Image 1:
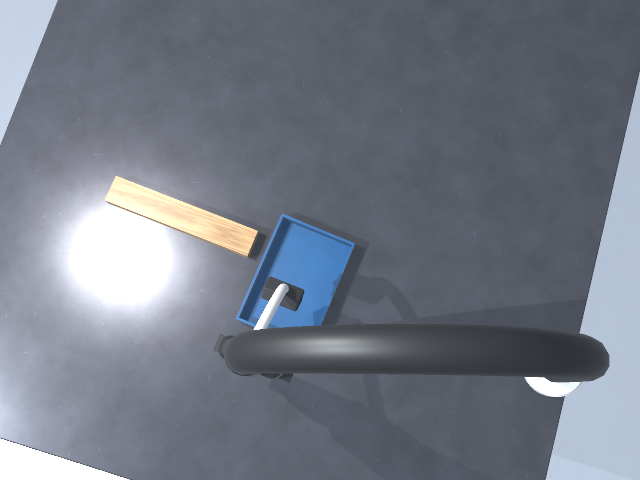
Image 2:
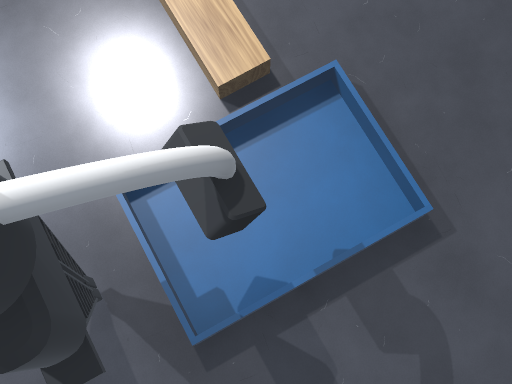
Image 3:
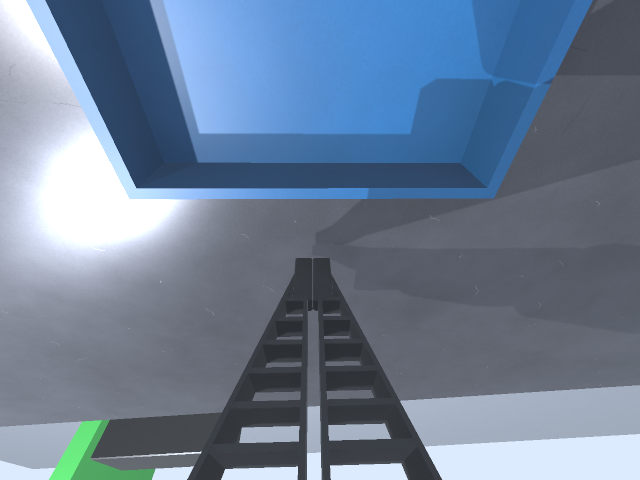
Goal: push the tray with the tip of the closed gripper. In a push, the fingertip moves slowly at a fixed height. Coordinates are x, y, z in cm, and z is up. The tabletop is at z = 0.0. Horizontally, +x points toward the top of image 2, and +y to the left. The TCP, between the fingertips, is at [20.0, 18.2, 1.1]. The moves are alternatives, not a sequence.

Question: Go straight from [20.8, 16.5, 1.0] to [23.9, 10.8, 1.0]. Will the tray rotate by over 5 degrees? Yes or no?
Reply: No

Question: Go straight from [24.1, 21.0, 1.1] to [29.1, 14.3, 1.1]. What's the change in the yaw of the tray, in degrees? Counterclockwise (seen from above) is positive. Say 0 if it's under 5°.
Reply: -13

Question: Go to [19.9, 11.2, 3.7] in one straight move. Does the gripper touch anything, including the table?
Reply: No
